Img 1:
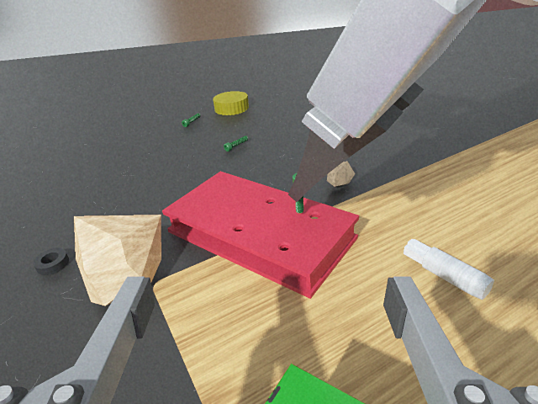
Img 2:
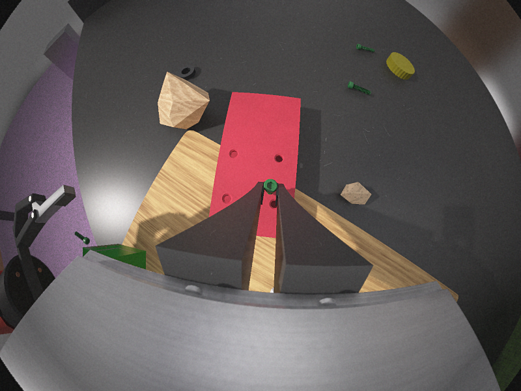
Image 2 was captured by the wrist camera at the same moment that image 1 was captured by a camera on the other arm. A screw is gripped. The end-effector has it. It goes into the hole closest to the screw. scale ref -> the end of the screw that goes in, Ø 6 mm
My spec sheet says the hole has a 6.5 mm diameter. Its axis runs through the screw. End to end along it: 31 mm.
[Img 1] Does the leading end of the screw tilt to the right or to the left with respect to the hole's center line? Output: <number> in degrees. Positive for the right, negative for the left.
-1
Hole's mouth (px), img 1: (314, 215)
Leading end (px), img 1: (299, 211)
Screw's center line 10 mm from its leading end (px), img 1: (299, 200)
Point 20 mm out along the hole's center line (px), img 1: (314, 192)
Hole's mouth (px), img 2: (274, 204)
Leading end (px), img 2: (270, 191)
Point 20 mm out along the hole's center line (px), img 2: (276, 201)
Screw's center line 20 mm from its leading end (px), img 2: (270, 187)
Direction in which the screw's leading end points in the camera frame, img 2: [0.02, 0.11, 0.99]
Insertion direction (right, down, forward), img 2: [-0.01, 0.15, 0.99]
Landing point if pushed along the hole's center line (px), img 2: (270, 191)
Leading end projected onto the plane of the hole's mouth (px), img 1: (299, 214)

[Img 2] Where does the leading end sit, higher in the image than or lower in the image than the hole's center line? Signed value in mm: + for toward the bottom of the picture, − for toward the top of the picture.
-10.3

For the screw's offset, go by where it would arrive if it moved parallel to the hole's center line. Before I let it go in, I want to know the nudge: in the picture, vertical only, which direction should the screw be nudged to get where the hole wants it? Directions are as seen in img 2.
Down
